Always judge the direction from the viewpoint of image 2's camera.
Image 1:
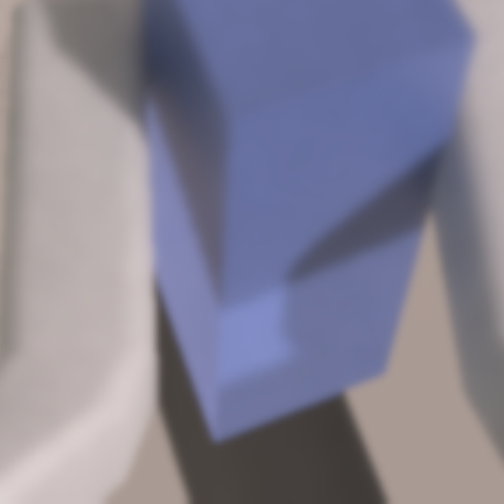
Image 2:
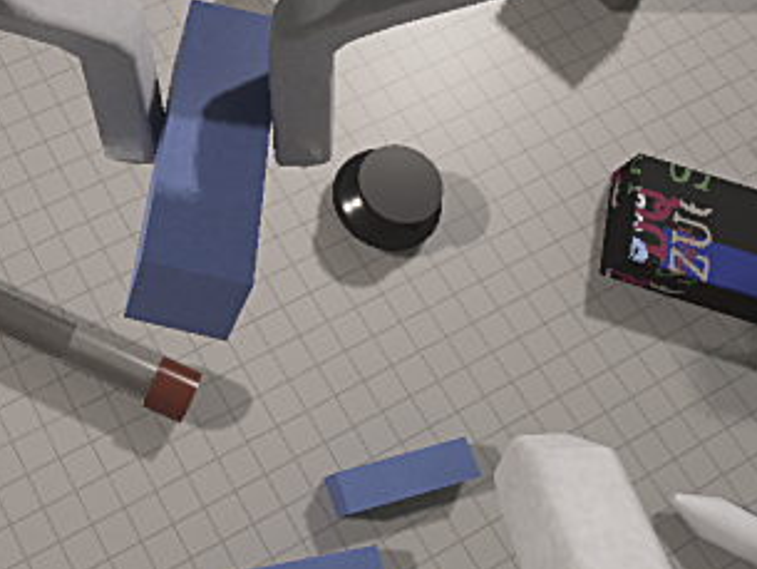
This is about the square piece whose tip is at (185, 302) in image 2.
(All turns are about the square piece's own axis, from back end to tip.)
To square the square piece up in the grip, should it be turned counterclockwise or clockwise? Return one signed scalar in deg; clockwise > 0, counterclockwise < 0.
-18
